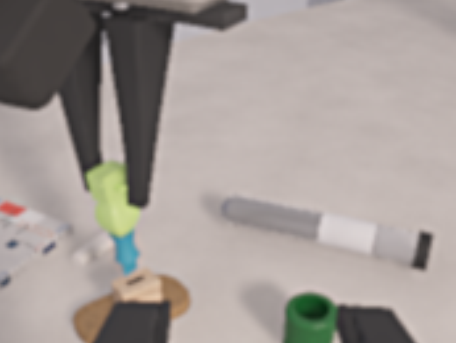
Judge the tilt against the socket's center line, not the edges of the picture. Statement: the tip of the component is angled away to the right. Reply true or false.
true
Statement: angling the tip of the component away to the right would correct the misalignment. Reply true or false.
false
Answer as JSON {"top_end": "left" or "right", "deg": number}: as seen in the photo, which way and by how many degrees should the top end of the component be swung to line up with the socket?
{"top_end": "right", "deg": 5}
